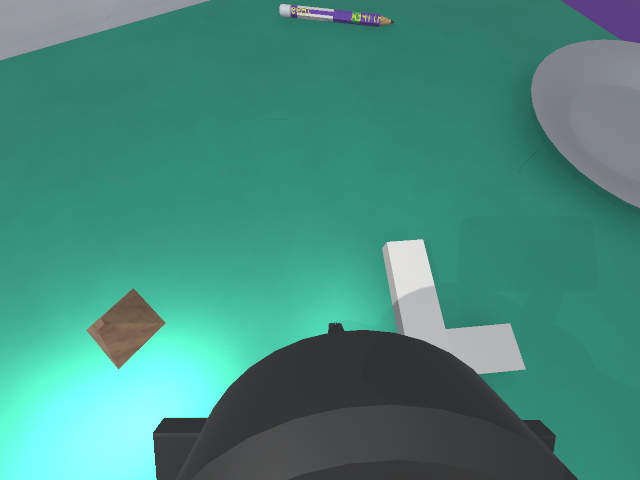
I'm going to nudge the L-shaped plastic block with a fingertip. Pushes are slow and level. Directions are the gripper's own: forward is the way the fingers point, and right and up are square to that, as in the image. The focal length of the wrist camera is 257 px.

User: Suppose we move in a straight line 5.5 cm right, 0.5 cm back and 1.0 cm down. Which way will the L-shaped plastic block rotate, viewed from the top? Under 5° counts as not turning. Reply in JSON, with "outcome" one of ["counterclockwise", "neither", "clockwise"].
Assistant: {"outcome": "counterclockwise"}

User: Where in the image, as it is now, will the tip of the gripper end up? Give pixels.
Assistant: (431, 347)

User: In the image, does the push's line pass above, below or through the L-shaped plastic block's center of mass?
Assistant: Below it

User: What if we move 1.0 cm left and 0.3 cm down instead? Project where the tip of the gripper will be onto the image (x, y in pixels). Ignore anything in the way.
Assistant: (317, 330)

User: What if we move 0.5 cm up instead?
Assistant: (335, 317)

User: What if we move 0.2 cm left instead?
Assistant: (331, 326)
